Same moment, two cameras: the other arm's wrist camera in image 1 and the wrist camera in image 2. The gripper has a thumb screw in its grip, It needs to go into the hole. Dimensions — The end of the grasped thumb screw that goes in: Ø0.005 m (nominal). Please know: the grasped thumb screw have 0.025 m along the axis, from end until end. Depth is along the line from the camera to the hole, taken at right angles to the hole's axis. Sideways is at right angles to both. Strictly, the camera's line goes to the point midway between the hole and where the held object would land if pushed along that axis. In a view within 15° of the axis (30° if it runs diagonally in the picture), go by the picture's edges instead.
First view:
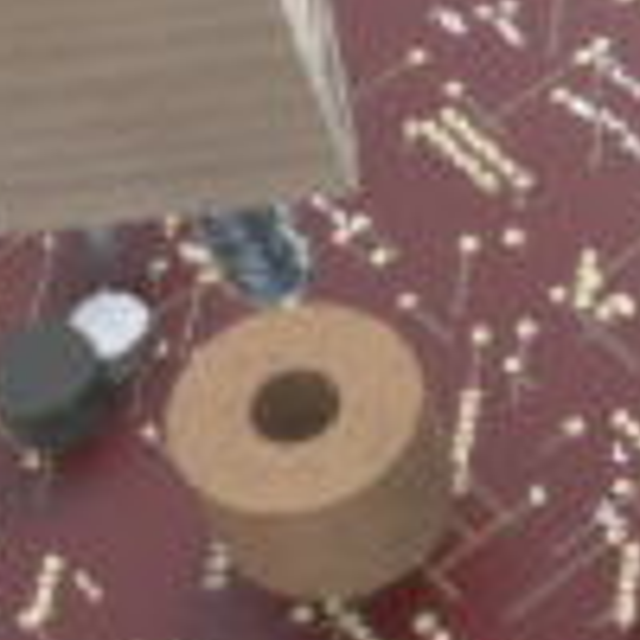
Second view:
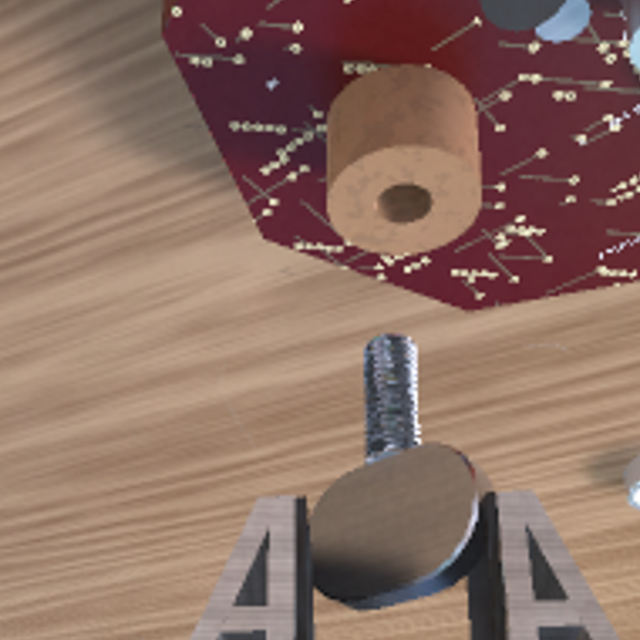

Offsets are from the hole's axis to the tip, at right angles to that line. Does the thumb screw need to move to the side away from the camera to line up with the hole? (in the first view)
Yes
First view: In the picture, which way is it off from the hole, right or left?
right
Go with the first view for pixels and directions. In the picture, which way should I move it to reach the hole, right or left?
left
